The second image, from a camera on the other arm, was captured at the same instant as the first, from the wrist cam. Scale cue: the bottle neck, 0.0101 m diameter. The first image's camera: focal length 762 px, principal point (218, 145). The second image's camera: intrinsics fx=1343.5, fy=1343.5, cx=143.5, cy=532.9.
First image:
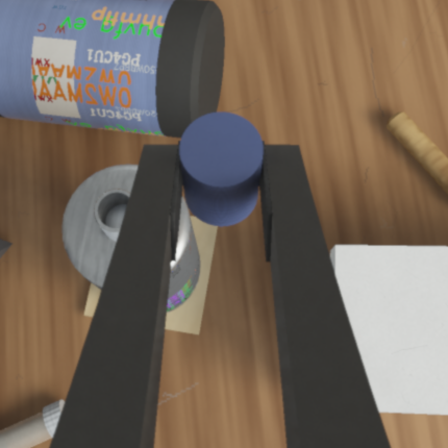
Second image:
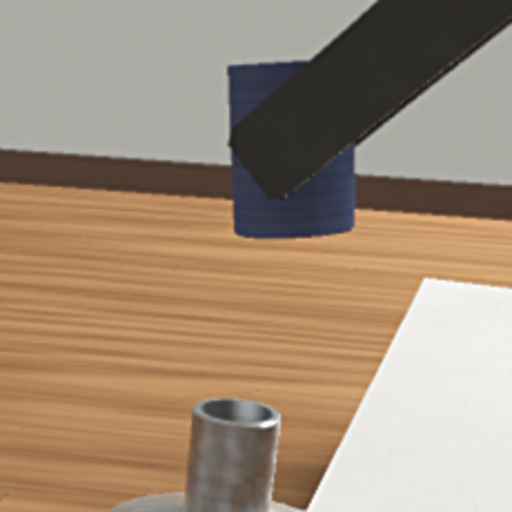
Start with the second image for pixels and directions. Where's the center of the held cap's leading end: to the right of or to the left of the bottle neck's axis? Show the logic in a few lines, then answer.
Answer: Leading end at (294, 231), bottle neck at (236, 410)
Gap along the axis ≈ 16.7 mm
Pushed straight on, it lands at (278, 360)
Its miss has a component of 35.8 px to the right
Scale that way ≈ 8.24 px/mm
Offset = 35.8 / 8.24 = 4.3 mm
Answer: right
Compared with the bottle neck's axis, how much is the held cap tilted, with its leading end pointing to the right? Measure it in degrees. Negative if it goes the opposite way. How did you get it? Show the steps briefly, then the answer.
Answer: Leading end at (294, 231)
20 mm back along its center line: (290, 61)
If it were straight, that would be at (314, 62)
The difference has a component of 24.0 px to the left
At about 8.4 px/mm, that's 24.0 / 8.4 = 2.9 mm
Its rear end leans asin(2.9 / 20) = 8° that way, so its leading end points to the right
Answer: 8
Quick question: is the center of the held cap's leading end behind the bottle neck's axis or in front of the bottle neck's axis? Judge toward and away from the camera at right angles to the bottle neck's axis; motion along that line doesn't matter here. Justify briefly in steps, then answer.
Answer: The second image: leading end at (294, 231), bottle neck at (236, 410)
The first image: leading end at (221, 192), bottle neck at (115, 210)
Let g be the gap along the axis, d the offset away from the second image's camera, and s the offset to the right in the second image
s ≈ 4.4 mm
In the second image it looks 23.0 mm out along the axis: 0.96 g + 0.3 d = 23.0
In the first image it looks 19.8 mm across the axis (right is positive): 0.91 d - 0.41 s = 19.8
Solving: g = 16.5 mm, d = 23.7 mm
Answer: behind
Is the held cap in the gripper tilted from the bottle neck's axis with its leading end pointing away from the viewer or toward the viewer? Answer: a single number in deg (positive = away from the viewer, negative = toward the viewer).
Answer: -2
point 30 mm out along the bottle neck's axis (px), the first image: (92, 173)
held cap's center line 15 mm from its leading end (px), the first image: (221, 160)
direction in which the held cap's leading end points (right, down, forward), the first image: [0.00, 0.45, 0.89]
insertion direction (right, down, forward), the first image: [0.02, 0.31, 0.95]
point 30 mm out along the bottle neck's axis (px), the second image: (266, 138)
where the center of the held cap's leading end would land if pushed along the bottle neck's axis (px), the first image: (222, 210)
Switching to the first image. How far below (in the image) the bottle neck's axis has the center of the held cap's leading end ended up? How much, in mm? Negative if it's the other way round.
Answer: 0.3
